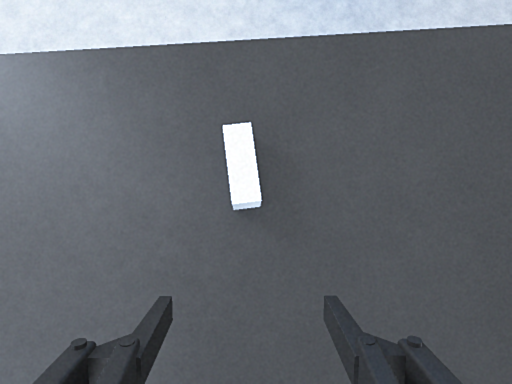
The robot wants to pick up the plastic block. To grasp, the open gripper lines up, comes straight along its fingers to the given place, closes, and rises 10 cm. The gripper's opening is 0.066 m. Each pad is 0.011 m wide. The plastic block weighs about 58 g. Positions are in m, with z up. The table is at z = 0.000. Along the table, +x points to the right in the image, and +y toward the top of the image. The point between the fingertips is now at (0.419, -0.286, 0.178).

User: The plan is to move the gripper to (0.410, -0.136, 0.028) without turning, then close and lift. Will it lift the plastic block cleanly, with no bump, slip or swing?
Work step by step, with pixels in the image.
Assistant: Open fingertips: (204, 125) and (273, 125)
Their height above the table: 0.028 m
Way in: clear.
The fingers overlap it by 0.007 m from their tips.
Width at the pads: 0.026 m
Once gripped, the pads press on it head-on.
Weight: about 58 g
Center of mass: (241, 167)
The pads can hold that.
Answer: Yes.
